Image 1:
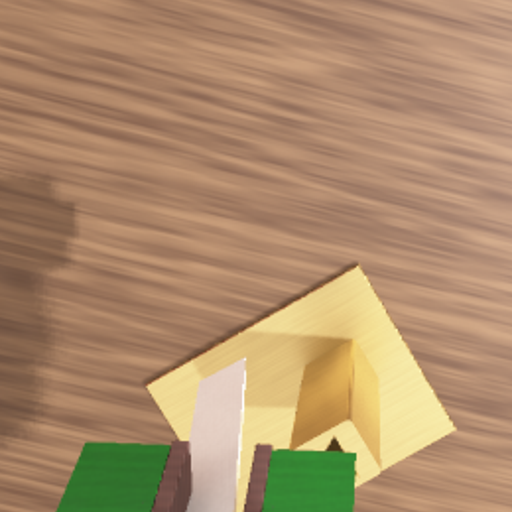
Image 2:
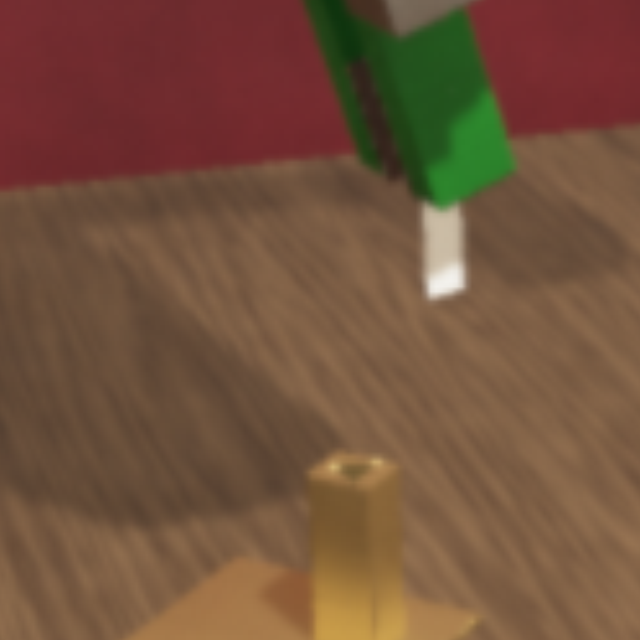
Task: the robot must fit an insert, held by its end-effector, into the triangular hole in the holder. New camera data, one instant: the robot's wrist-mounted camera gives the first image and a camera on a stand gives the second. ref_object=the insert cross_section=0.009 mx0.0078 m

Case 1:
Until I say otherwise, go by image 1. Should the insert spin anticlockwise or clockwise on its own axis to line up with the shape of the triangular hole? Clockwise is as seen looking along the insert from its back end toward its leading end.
anticlockwise
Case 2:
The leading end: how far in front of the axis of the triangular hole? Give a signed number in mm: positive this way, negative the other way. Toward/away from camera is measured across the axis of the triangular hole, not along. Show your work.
Image 1: leading end at (230, 379), triangular hole at (334, 463)
Image 2: leading end at (440, 289), triangular hole at (353, 469)
Let g be the gap along the axis, d the offset away from image 1's camera, and s the offset to the right in image 1
s ≈ -23.0 mm
In image 1 it looks -12.1 mm out along the axis: 0.52 g + 0.85 d + 0.1 s = -12.1
In image 2 it looks 39.5 mm out along the axis: 0.91 g - 0.13 d - 0.4 s = 39.5
Solving: g = 29.1 mm, d = -29.3 mm
=> 29.3
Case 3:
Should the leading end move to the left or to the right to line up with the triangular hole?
right
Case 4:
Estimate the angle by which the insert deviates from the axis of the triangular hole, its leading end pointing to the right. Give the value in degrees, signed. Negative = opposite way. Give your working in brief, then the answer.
Leading end at (230, 379)
30 mm back along its center line: (217, 497)
If it were straight, that would be at (191, 480)
The difference has a component of 28.3 px to the right
At about 7.23 px/mm, that's 28.3 / 7.23 = 3.9 mm
Its back end leans asin(3.9 / 30) = 7° that way, so its leading end points to the left
=> -7
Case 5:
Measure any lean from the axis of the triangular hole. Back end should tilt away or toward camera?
toward
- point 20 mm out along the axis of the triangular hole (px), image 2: (350, 384)
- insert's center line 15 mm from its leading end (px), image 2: (437, 229)
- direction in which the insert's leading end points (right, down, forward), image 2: [-0.02, 0.78, 0.63]
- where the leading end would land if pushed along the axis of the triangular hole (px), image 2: (442, 410)
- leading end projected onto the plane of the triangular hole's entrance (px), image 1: (254, 314)
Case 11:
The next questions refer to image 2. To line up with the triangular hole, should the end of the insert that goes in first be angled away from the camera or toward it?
toward
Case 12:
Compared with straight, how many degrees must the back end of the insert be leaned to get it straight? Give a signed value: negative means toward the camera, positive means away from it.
+8°
